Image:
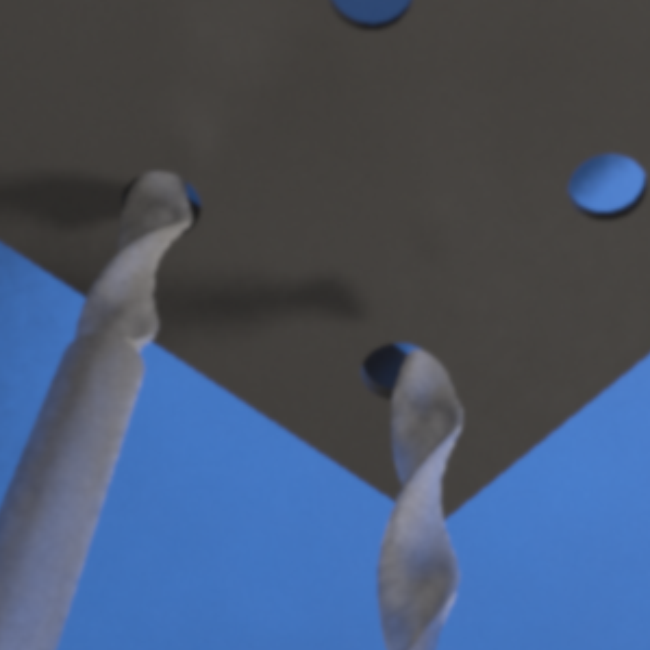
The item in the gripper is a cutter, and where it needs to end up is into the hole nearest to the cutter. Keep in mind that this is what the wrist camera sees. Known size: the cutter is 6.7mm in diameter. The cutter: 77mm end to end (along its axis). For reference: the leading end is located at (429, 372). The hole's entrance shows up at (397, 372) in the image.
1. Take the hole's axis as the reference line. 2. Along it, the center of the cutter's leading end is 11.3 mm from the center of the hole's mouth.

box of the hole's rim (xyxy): [361, 343, 434, 400]
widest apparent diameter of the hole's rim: 73 px
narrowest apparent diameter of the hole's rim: 57 px
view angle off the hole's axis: 40°
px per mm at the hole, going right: 9.3
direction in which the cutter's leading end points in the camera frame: [0.00, -0.50, 0.86]
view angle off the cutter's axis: 45°
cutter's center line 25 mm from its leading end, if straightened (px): (426, 587)
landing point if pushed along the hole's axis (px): (430, 300)
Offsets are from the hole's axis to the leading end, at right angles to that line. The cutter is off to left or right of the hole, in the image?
Right
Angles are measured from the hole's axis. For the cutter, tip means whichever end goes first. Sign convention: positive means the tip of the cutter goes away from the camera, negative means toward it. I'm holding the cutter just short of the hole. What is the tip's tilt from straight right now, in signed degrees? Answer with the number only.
-5
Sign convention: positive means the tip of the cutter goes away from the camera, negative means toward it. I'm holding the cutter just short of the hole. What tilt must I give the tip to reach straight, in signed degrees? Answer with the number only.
5
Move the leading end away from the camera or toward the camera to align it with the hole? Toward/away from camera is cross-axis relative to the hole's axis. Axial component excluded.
away
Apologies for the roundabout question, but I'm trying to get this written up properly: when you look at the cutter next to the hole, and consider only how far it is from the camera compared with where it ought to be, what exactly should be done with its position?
Move it farther from the camera
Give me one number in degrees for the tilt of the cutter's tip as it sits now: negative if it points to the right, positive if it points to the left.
-2°
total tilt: 5°
